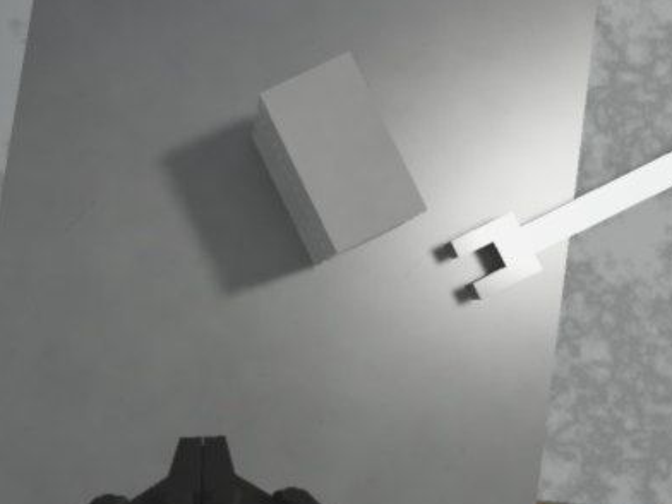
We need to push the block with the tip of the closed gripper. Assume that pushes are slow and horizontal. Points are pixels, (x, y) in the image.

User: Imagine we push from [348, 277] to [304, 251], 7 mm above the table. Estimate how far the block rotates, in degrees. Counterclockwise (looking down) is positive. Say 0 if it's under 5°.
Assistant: -21
